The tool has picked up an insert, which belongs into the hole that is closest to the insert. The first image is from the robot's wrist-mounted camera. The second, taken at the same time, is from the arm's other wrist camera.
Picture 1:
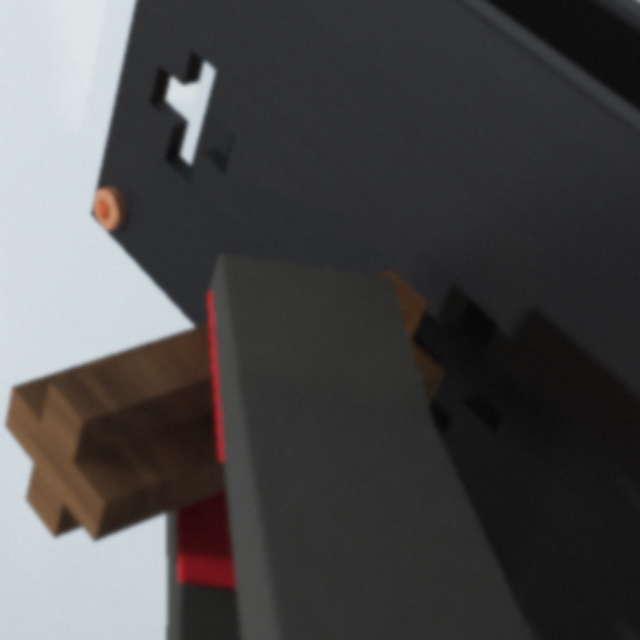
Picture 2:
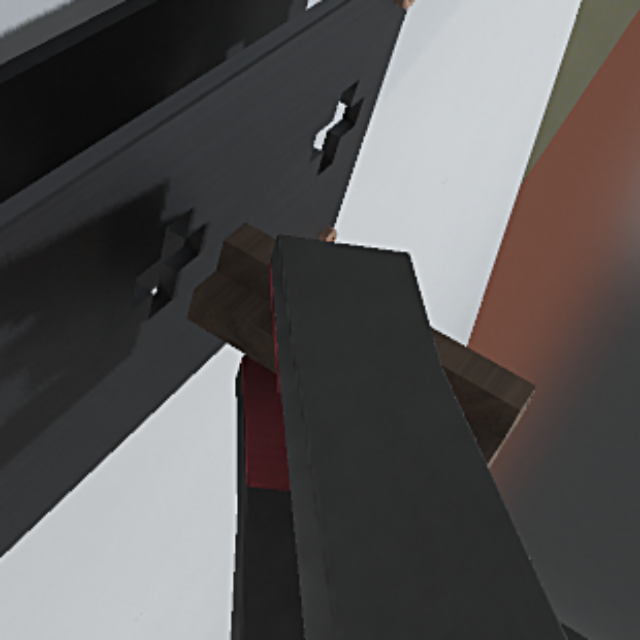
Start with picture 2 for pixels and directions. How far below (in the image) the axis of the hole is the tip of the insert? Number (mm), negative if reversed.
-2.6

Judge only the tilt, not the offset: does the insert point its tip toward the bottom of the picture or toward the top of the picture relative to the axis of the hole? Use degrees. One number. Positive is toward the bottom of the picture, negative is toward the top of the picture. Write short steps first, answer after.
Tip at (222, 276)
30 mm back along its center line: (402, 381)
If it were straight, that would be at (403, 379)
The difference has a component of 1.8 px toward the bottom of the picture
At about 7.31 px/mm, that's 1.8 / 7.31 = 0.2 mm
Its back end leans asin(0.2 / 30) = 0° that way
=> 0

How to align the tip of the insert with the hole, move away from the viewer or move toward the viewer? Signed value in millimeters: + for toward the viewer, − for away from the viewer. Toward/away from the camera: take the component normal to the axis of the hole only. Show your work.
Picture 2: tip at (222, 276), hole at (169, 265)
Picture 1: tip at (385, 342), hole at (451, 363)
Let g be the gap along the axis, d the offset away from picture 2's camera, and s the offset downward in picture 2
s ≈ -2.6 mm
In picture 2 it looks 7.5 mm out along the axis: 0.94 g + 0.35 d = 7.5
In picture 1 it looks -4.9 mm across the axis (down is positive): -0.99 d + 0.16 s = -4.9
Solving: g = 6.3 mm, d = 4.5 mm
=> 4.5

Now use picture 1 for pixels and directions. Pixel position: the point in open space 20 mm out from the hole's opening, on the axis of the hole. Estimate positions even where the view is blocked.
(320, 414)

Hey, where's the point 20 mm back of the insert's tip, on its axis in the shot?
(250, 391)

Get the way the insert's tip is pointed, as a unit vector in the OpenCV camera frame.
[0.83, -0.27, 0.49]

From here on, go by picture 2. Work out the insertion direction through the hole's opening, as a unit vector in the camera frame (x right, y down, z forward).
[-0.81, -0.49, 0.33]

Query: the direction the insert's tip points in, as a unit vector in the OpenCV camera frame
[-0.80, -0.50, 0.33]

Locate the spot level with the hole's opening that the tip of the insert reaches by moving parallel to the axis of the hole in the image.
(187, 255)

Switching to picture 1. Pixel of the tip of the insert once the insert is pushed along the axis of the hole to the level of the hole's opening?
(425, 328)

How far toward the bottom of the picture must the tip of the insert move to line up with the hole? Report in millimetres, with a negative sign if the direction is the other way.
4.9
